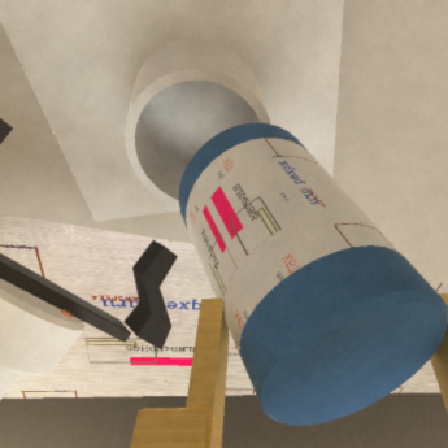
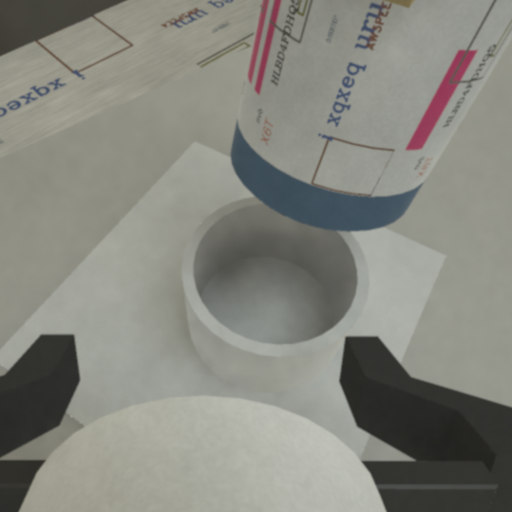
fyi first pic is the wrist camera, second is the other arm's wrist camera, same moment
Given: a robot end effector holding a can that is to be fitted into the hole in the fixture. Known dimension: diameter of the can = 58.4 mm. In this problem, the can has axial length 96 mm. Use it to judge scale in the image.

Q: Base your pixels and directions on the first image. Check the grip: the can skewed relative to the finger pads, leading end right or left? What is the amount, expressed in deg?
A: left, 21°
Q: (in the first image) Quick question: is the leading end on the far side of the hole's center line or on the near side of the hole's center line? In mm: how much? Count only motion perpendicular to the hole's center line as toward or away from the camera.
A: far side, 1 mm
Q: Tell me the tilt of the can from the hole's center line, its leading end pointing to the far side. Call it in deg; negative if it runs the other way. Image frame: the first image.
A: -1
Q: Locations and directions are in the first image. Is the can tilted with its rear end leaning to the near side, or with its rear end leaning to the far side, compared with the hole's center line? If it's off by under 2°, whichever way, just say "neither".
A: neither
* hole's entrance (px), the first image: (201,150)
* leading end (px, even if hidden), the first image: (246,190)
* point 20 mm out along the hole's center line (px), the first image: (203,171)
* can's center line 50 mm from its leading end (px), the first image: (293,266)
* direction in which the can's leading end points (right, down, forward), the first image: [-0.36, -0.71, 0.61]
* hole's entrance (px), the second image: (275,267)
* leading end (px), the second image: (318,172)
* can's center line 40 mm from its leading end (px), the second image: (368,45)
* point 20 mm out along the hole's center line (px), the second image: (281,236)
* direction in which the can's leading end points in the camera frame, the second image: [-0.16, 0.67, 0.73]
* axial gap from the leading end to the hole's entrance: 36 mm
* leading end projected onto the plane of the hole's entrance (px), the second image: (301,237)
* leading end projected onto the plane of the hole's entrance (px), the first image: (238,149)
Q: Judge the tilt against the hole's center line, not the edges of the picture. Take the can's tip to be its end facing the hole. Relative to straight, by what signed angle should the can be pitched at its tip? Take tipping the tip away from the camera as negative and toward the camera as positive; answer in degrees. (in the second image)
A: -13°
